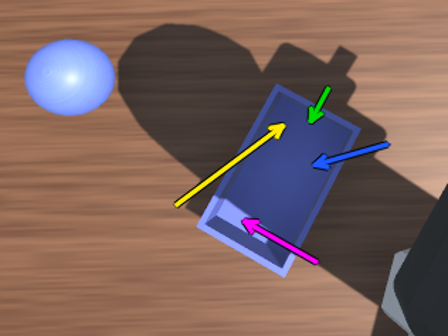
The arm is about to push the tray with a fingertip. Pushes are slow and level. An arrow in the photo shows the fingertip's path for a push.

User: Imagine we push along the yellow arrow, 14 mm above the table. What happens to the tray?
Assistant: It slides, and turns clockwise by about 10° (seen from above).
